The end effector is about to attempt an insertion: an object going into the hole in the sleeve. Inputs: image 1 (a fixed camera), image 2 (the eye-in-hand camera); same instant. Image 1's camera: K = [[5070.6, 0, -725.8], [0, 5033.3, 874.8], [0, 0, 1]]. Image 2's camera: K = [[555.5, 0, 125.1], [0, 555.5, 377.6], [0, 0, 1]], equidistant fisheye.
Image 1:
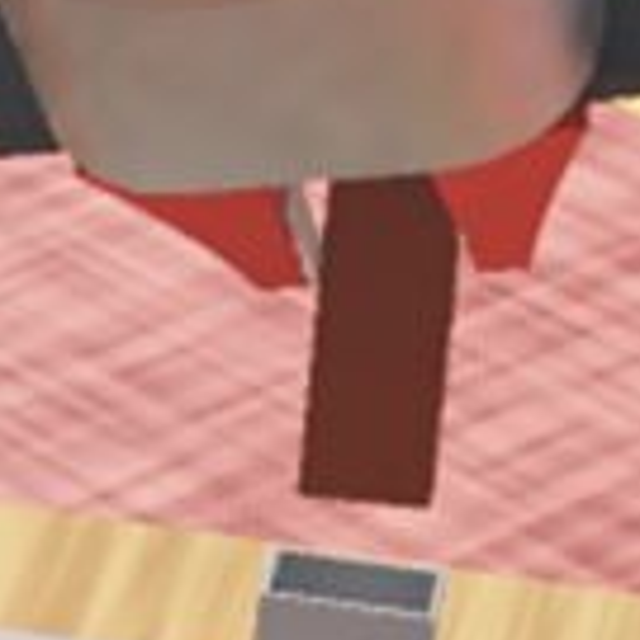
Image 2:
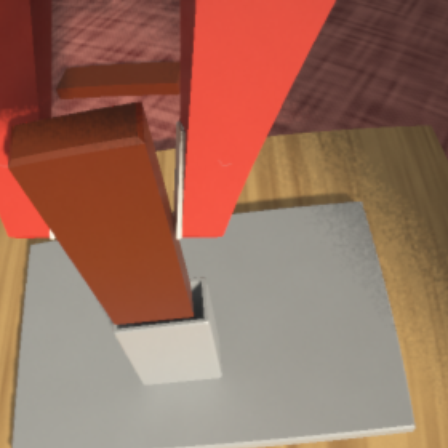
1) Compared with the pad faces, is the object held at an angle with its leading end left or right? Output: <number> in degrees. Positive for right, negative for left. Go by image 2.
12
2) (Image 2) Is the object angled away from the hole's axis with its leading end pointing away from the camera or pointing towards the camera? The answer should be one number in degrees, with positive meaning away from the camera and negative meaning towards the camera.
9
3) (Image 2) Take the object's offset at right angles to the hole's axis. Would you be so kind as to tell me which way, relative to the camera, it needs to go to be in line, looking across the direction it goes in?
Away from the camera
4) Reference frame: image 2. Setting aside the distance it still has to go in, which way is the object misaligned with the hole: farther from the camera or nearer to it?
Nearer
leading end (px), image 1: [365, 496]
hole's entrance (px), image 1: [353, 581]
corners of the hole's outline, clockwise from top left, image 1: [279, 548], [439, 572], [429, 614], [267, 591]
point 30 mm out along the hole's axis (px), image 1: [379, 390]
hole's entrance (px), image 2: [159, 304]
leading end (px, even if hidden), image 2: [153, 306]
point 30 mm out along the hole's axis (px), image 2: [130, 229]
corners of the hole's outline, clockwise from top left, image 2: [117, 290], [201, 280], [204, 318], [116, 328]
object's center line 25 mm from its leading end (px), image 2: [131, 257]
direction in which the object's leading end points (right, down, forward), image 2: [0.21, 0.25, 0.95]
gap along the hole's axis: 10 mm
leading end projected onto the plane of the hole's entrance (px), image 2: [161, 326]
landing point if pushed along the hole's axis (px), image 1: [357, 556]
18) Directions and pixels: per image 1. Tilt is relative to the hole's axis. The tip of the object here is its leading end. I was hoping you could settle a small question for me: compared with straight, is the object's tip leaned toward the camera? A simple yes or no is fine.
Yes
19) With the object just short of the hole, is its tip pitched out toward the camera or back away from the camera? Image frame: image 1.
Out toward the camera
